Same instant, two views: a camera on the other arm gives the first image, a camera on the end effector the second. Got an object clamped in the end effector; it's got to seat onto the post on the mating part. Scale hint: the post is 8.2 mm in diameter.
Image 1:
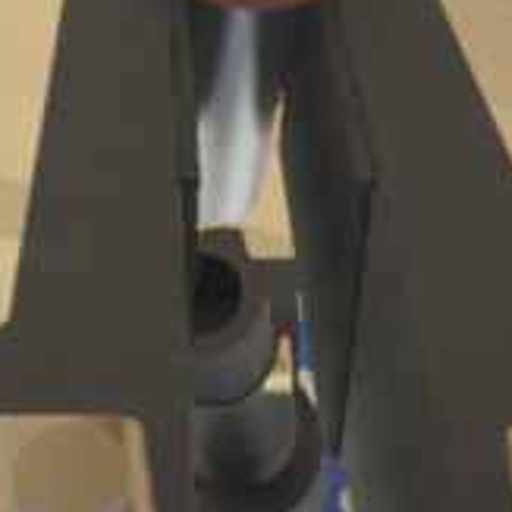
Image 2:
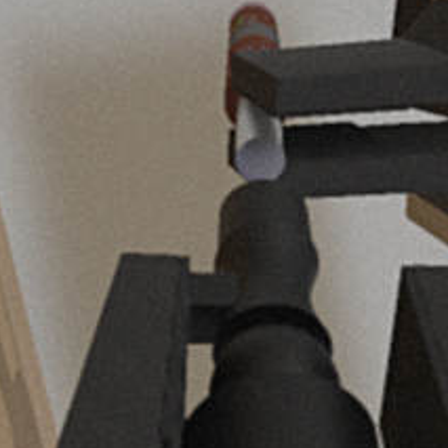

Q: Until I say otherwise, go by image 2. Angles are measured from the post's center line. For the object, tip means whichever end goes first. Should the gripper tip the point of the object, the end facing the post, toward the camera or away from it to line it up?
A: Away from it
